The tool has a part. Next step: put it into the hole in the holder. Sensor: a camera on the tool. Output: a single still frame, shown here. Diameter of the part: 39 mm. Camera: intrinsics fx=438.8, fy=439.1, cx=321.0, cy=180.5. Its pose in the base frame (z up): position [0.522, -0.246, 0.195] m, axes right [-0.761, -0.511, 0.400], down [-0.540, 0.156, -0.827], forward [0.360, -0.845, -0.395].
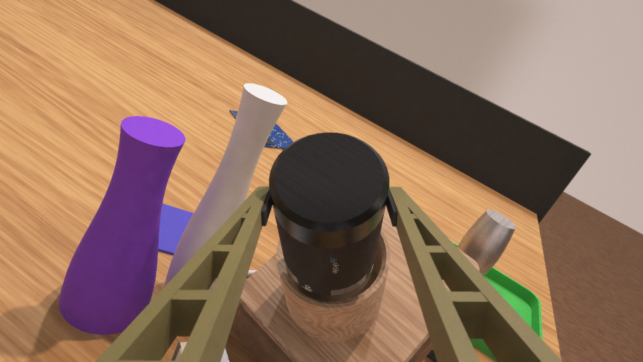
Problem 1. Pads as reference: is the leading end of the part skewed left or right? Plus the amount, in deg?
0 degrees
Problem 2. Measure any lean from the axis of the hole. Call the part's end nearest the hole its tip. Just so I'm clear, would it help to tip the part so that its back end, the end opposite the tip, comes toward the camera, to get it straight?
No
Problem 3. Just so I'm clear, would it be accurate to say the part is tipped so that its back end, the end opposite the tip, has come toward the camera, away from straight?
Yes
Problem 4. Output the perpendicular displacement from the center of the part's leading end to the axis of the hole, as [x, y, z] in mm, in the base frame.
[3.0, -4.7, 3.3]
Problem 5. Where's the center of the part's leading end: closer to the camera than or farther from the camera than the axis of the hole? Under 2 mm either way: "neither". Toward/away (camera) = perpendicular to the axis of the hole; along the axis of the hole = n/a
Closer
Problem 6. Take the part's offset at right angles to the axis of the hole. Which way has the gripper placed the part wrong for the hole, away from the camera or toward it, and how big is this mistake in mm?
Toward the camera, 6.2 mm.
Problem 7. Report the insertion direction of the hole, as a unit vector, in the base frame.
[-0.06, -0.60, -0.80]
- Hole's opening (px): x=332, y=252
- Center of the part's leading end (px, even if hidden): x=329, y=260
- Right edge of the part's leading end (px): x=368, y=259
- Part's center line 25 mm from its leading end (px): x=329, y=234
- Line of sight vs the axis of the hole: 27 degrees
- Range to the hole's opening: 20.5 cm
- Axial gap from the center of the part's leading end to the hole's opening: 4.5 mm
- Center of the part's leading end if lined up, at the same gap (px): x=332, y=247
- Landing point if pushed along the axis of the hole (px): x=329, y=265
